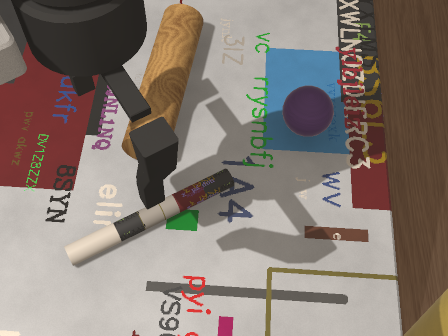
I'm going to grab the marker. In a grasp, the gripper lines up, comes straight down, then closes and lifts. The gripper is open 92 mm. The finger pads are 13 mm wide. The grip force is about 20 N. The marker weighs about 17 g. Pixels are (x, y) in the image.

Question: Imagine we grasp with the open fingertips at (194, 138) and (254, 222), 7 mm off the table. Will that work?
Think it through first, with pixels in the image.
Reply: Way in: clear.
The fingers overlap it by 9 mm from their tips.
Width at the pads: 15 mm
Once gripped, the pads press on it head-on.
Weight: about 17 g
Center of mass: (151, 215), 66 mm horizontally from the middle of where it's gripped
The pads can hold that.
Answer: Yes
